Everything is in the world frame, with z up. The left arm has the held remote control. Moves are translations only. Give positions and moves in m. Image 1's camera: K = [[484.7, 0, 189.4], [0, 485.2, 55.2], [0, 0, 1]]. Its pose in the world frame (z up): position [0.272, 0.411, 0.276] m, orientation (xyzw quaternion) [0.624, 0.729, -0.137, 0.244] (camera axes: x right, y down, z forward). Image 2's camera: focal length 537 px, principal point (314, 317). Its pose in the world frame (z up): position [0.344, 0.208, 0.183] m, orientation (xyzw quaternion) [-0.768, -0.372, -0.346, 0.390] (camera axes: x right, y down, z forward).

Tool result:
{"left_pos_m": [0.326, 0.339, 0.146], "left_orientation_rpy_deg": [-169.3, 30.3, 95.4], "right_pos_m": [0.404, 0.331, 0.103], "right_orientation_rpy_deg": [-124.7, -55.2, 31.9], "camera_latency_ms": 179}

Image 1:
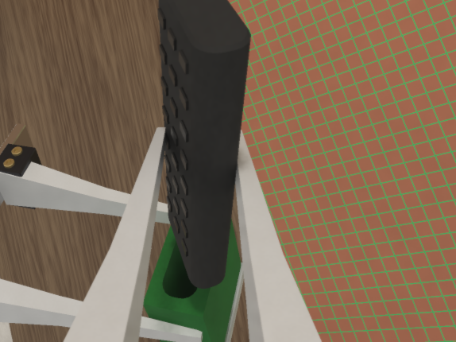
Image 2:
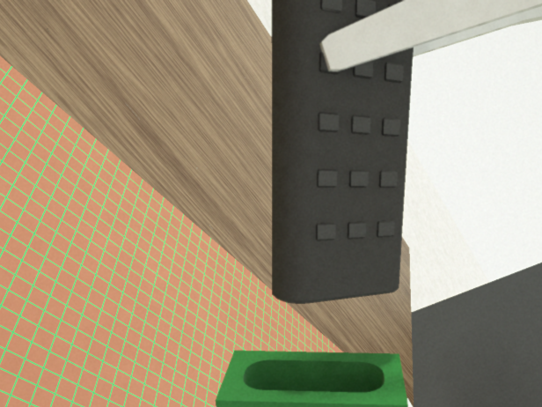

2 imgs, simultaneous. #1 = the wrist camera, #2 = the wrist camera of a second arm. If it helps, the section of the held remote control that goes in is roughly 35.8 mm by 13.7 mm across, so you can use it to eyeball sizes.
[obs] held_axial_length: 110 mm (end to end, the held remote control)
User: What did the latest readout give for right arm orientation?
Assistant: [-124.7, -55.2, 31.9]
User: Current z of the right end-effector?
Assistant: 0.103
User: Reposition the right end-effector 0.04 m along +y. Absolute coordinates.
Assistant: [0.404, 0.371, 0.103]
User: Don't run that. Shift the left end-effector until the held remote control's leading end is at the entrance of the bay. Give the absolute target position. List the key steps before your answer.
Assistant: Now at [0.326, 0.339, 0.146]
Move by [0.015, -0.009, -0.013]
x: 0.326 + 0.015 = 0.341
y: 0.339 - 0.009 = 0.330
z: 0.146 - 0.013 = 0.133
Final answer: [0.341, 0.330, 0.133]
